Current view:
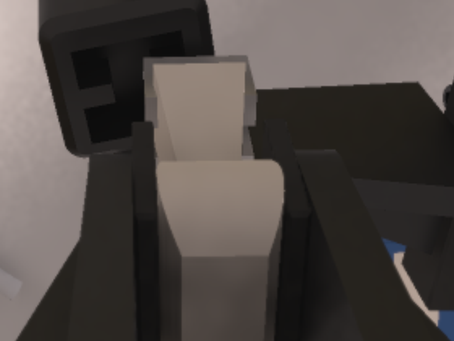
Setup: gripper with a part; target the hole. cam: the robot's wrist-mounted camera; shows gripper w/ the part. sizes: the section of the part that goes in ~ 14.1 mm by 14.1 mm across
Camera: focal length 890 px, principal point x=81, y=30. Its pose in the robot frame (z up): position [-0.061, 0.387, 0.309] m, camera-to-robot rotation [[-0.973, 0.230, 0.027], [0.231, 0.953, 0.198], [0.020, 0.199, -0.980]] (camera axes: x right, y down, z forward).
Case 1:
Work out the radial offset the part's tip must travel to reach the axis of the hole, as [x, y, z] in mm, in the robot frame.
[7.9, -2.3, 0.4]

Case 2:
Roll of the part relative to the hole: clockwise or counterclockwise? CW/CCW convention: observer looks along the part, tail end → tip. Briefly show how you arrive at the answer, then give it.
Across its tip, its midline runs from x=146, y=98 to x=242, y=96
Matched to the hole, that would run from x=147, y=104 to x=242, y=90
So it's rolled about 8° clockwise
Answer: Clockwise

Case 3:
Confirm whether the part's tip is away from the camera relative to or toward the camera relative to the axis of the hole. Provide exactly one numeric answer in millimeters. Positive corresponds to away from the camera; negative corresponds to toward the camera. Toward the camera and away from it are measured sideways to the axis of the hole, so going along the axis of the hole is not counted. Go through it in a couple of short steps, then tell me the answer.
Tip at x=194, y=97, hole at x=135, y=88
Gap along the axis ≈ 1.9 mm
Pushed straight in, it lands at x=192, y=90
Its miss has a component of 15.7 px away from the camera
Scale that way ≈ 6.01 px/mm
Offset = 15.7 / 6.01 = 2.6 mm
Answer: 2.6

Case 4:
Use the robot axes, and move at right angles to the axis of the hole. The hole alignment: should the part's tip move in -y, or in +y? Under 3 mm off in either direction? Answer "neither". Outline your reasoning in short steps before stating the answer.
Move right ≈ -7.8 mm, along [-1.00, -0.02, 0.04]
Move away from the camera ≈ -2.6 mm, along [-0.03, 0.96, -0.26]
y: -7.8 × -0.02 + -2.6 × 0.96 = -2.3 mm
Answer: neither

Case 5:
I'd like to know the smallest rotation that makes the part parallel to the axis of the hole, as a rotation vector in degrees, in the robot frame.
[0, -5, 1]

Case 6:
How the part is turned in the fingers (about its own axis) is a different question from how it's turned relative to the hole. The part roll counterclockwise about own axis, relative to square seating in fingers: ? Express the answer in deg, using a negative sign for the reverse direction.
0

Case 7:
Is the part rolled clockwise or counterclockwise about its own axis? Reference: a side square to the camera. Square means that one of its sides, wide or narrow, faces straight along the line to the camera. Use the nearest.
Clockwise

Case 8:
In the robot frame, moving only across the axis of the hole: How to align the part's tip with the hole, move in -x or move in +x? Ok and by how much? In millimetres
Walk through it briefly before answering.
Move right ≈ -7.8 mm, along [-1.00, -0.02, 0.04]
Move away from the camera ≈ -2.6 mm, along [-0.03, 0.96, -0.26]
x: -7.8 × -1.0 + -2.6 × -0.03 = 7.9 mm
Answer: +x, 7.9 mm

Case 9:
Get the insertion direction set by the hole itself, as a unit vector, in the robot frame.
[-0.03, -0.26, -0.96]

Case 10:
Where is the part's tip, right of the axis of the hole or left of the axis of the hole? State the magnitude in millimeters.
Right, 7.8 mm

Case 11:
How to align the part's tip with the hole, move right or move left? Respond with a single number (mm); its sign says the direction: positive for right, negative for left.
-7.8

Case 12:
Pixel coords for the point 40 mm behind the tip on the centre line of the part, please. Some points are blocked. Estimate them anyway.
x=221, y=310

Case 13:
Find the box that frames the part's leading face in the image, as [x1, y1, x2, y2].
[145, 55, 243, 137]

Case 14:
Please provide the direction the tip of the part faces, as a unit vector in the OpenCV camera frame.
[0.04, -0.47, 0.88]

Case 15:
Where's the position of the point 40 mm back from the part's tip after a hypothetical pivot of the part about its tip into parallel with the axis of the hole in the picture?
x=257, y=304
